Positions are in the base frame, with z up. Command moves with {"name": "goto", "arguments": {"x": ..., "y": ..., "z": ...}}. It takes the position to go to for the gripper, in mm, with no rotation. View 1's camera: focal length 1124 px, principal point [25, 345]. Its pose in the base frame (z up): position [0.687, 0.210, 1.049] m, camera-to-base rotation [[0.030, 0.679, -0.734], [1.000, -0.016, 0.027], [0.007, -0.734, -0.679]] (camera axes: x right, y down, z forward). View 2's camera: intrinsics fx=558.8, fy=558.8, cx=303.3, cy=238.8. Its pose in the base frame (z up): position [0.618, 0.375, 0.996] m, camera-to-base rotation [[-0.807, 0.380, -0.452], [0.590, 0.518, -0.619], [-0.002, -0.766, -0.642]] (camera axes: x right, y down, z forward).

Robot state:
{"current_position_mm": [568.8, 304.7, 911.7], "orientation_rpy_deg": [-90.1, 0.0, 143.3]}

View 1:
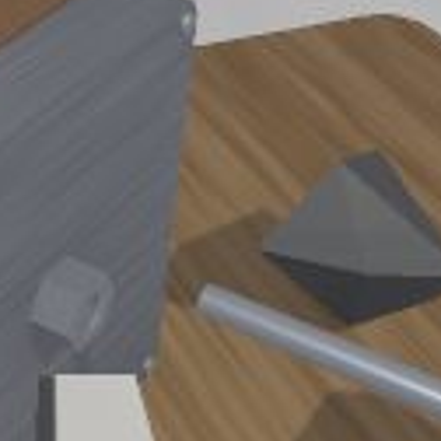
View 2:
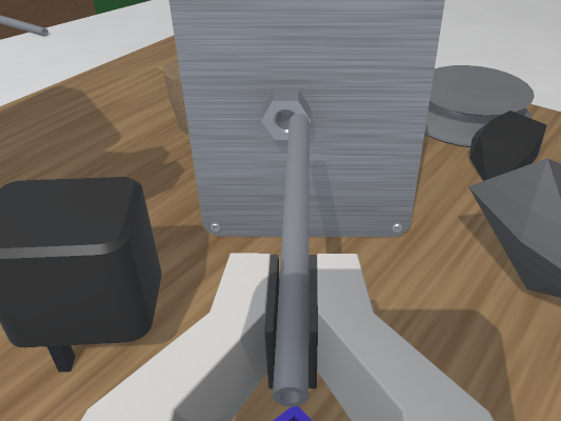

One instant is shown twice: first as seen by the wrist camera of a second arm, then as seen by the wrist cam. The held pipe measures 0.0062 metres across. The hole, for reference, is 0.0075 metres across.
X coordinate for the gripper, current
568.8
